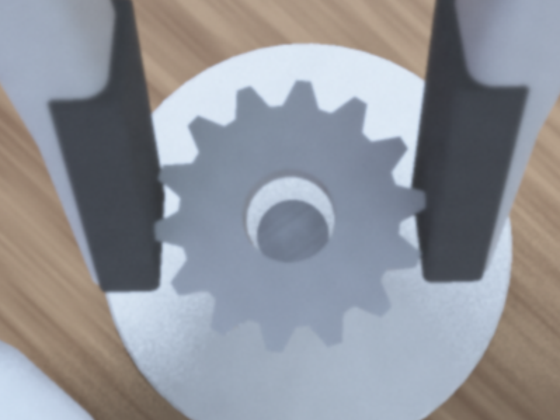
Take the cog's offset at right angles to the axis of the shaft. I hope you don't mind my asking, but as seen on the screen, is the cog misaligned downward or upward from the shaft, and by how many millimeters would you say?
Upward, 1.0 mm
